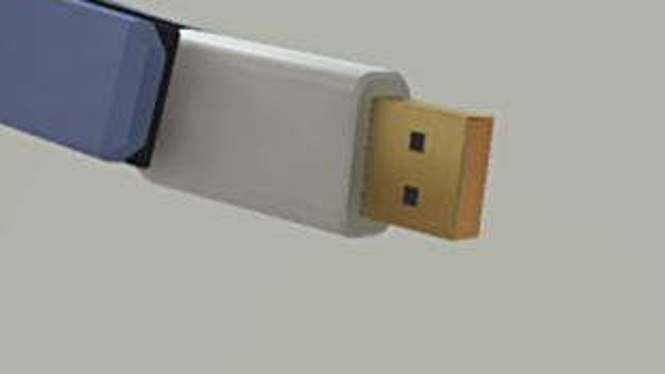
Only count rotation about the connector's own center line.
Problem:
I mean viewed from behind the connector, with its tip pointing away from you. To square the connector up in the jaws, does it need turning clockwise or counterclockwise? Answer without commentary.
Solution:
counterclockwise
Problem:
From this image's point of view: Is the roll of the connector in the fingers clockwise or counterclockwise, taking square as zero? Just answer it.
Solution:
counterclockwise
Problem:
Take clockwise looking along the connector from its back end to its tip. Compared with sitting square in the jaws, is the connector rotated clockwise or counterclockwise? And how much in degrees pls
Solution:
clockwise, 7.3°
